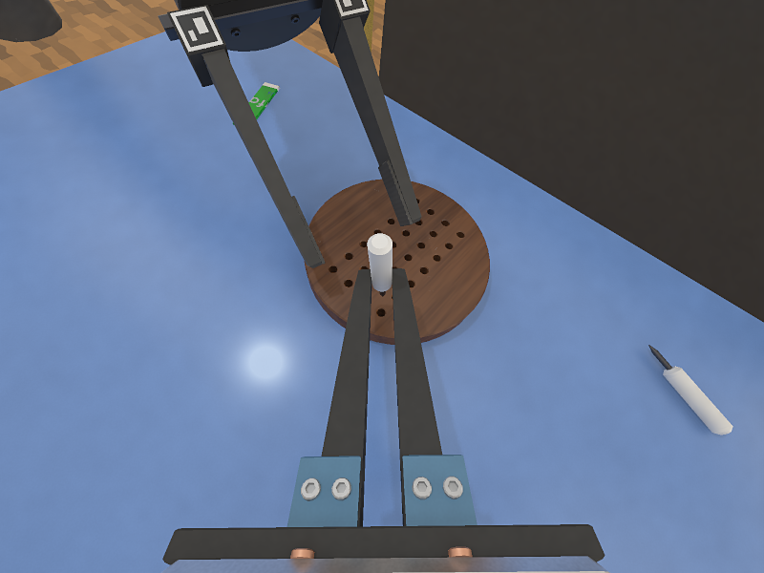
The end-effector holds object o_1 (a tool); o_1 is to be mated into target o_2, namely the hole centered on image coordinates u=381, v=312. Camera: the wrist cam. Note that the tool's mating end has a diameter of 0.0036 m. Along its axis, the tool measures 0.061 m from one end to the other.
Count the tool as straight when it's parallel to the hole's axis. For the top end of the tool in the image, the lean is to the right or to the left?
left

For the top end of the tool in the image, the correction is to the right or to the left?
right

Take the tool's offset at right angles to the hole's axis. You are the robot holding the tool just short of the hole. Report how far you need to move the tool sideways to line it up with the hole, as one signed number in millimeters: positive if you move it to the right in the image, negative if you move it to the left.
+1.5 mm

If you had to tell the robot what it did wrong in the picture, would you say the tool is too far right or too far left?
I'd say it's too far left.

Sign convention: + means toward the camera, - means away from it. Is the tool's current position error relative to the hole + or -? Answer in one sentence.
The error is -.

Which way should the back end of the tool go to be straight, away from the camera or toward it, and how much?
Away from the camera, 4 degrees.

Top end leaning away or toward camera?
toward
